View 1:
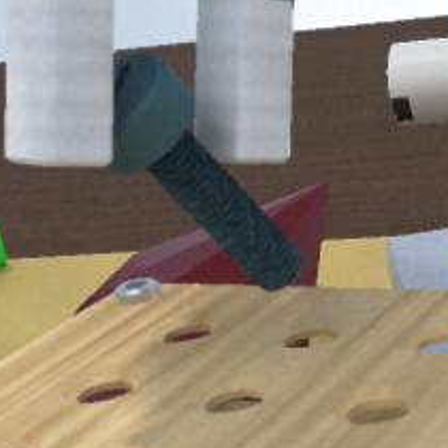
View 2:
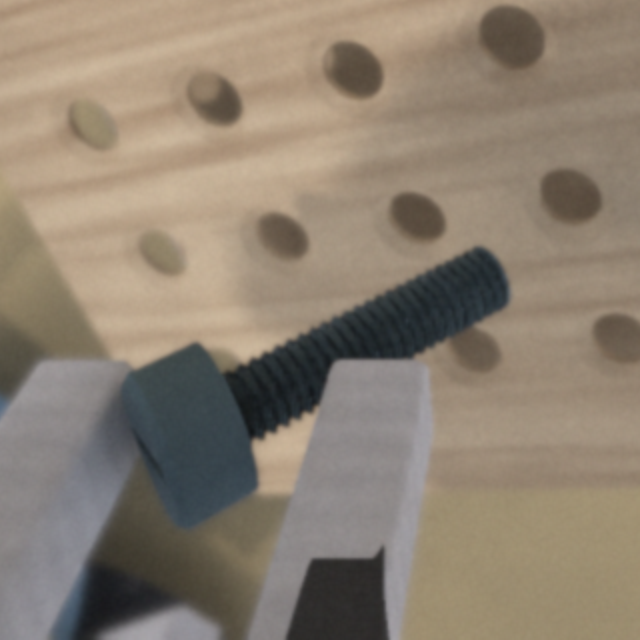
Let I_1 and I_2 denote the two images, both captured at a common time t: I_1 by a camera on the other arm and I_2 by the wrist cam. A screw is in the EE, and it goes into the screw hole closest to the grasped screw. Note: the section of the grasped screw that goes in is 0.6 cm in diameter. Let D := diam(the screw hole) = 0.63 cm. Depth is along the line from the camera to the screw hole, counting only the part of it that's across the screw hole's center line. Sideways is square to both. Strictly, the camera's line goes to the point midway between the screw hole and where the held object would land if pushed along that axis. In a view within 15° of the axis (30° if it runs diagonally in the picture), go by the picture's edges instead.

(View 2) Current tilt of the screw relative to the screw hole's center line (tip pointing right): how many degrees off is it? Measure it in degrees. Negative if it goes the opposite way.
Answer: +31.8
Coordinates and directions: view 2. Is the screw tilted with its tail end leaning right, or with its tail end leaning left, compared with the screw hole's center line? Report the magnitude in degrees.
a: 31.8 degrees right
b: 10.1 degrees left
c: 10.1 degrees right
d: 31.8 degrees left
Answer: d
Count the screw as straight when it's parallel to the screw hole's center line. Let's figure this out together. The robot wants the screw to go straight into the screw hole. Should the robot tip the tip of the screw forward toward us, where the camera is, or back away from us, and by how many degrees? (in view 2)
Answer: Back away from us, 15.6 degrees.
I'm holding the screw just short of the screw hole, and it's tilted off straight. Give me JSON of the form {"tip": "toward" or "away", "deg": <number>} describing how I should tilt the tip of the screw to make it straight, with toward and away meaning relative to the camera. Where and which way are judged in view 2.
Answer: {"tip": "away", "deg": 15.6}
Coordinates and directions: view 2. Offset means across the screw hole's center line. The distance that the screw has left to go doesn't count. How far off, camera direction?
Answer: 3.7 mm too far from the camera.
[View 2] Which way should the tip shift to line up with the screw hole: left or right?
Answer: right
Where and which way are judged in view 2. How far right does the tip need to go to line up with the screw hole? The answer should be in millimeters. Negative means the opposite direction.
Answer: +3.0
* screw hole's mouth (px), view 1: (309, 332)
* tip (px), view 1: (281, 270)
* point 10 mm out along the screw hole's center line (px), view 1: (295, 248)
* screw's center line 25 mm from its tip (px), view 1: (139, 120)
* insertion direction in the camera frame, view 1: [0.15, 0.94, 0.30]
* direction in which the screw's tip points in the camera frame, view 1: [0.51, 0.59, 0.62]
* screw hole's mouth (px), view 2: (566, 202)
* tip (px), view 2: (492, 276)
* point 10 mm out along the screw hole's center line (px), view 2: (535, 269)
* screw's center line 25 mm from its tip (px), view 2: (205, 425)
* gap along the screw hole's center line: 9.1 mm
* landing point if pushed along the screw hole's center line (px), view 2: (524, 216)
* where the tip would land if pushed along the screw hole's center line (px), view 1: (295, 349)
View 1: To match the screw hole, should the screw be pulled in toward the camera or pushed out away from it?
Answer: Pushed out
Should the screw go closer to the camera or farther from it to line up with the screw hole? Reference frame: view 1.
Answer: Farther
